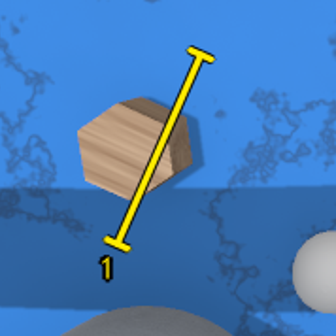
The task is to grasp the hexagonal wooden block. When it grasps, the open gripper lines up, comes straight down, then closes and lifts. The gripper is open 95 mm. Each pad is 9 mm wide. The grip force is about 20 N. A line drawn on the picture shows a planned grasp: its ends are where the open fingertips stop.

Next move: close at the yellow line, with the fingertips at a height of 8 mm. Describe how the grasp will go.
It's held firmly, and lifts cleanly.
